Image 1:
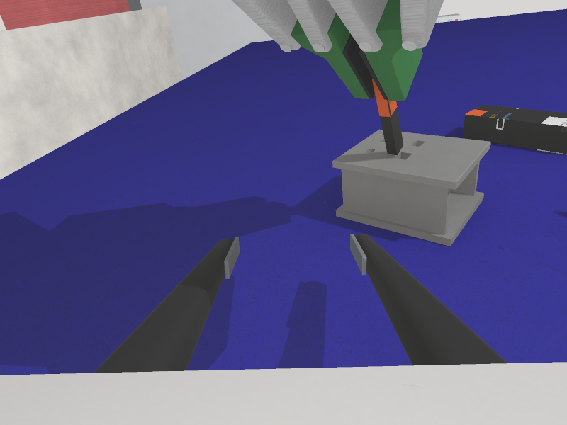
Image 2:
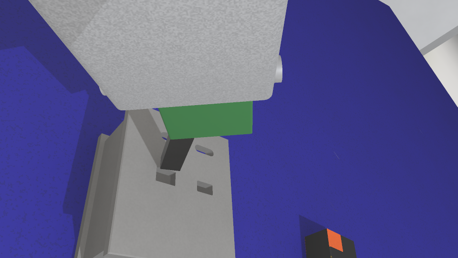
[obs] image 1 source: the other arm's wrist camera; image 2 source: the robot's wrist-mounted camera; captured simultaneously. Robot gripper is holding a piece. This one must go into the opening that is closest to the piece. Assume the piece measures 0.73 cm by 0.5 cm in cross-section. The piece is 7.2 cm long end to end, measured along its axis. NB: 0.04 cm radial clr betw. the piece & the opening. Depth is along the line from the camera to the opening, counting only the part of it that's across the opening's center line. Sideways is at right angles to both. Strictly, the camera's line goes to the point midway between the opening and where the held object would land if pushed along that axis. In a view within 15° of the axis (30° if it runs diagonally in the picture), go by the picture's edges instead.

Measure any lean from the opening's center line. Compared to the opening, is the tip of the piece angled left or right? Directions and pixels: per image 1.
Right.
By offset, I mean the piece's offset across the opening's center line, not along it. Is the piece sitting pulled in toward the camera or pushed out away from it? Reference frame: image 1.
Pushed out away from the camera, 2 mm.
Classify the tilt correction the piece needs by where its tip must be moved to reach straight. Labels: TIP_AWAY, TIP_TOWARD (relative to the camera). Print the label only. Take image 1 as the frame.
TIP_TOWARD
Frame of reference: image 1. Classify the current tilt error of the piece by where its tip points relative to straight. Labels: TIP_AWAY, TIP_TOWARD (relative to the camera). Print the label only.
TIP_AWAY
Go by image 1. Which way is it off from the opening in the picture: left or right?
Left
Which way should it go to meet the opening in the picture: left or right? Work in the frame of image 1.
Right
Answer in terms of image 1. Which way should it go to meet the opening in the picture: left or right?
Right
